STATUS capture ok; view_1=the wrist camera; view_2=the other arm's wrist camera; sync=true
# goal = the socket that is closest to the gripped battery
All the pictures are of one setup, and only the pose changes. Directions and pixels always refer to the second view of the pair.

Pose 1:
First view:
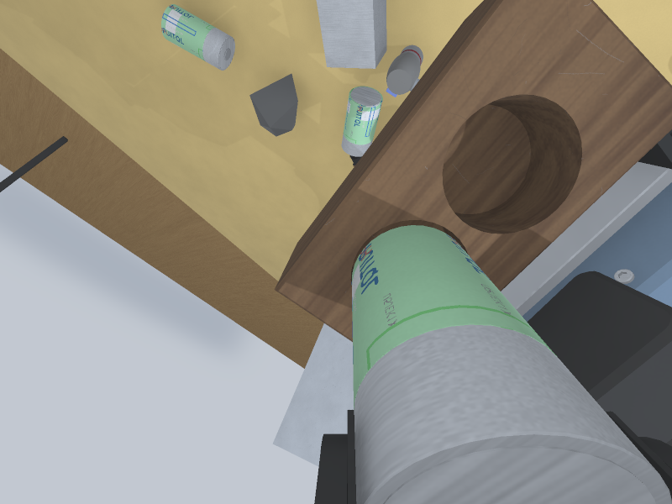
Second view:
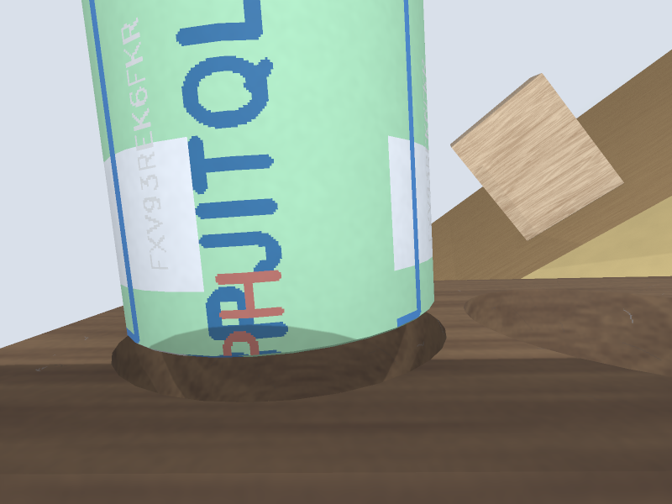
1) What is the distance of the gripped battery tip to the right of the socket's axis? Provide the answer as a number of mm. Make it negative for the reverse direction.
0.1

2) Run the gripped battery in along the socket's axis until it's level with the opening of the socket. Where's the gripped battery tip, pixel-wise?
(291, 321)

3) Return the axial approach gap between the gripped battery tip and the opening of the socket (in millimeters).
2.5

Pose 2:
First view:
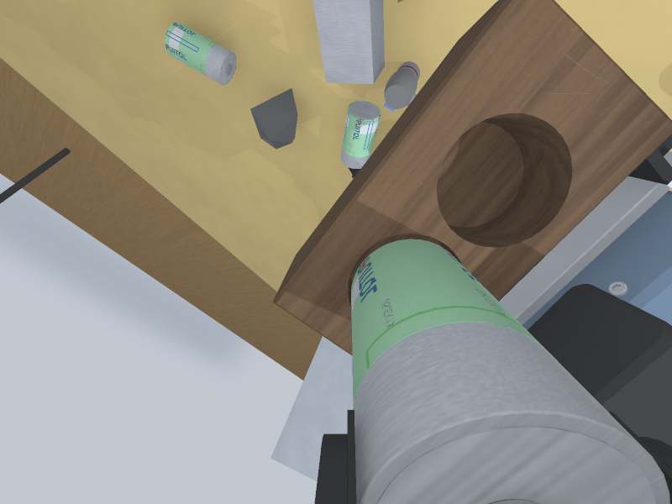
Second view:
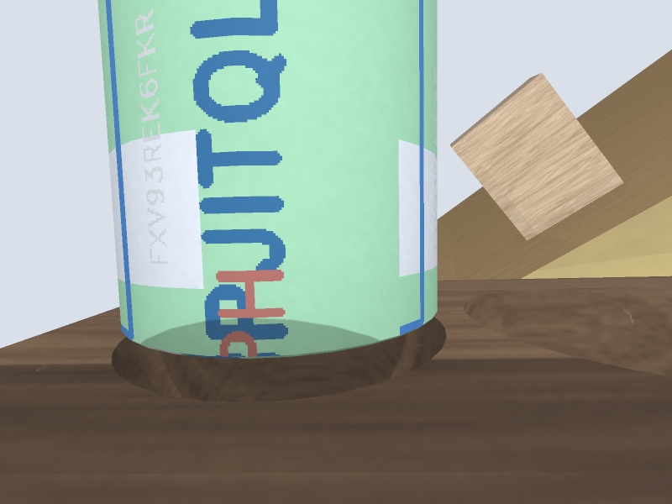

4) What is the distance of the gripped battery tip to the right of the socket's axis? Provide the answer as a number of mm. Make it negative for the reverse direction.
0.0

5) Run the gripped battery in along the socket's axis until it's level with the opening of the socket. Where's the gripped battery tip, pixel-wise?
(290, 322)

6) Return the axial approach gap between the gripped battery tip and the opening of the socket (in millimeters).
2.2

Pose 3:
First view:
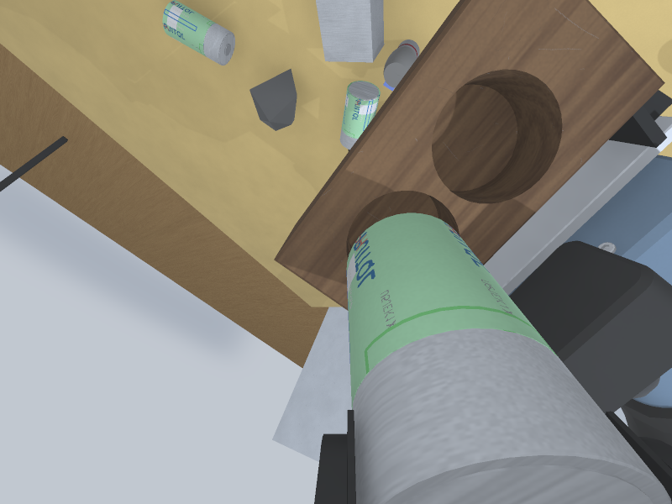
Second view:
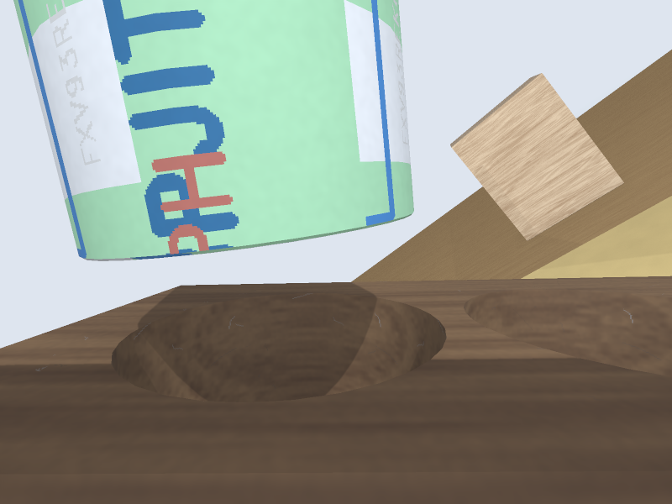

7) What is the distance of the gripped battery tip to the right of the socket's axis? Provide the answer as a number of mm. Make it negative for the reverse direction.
-2.6

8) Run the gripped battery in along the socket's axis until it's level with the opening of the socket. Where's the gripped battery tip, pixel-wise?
(267, 325)

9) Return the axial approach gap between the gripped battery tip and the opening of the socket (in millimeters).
11.0

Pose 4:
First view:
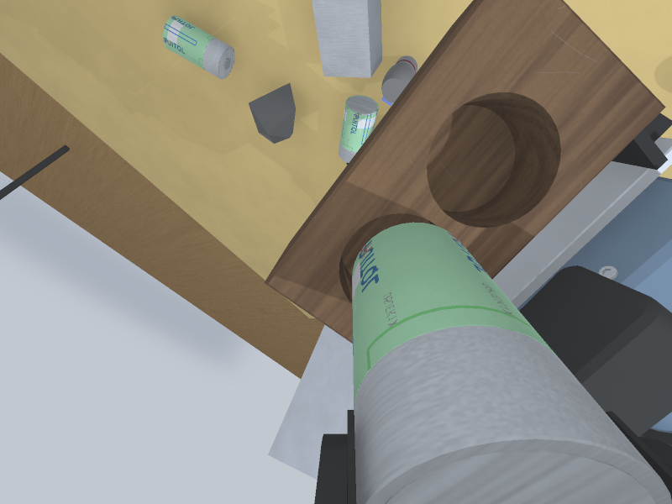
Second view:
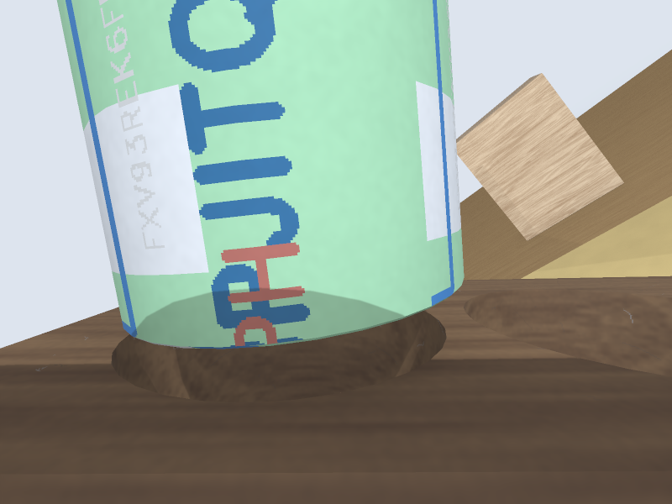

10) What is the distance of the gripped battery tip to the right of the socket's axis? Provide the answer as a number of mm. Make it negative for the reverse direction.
1.4

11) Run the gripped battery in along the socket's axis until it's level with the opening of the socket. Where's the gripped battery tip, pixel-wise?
(303, 328)

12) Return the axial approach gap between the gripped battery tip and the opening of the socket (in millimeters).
4.9
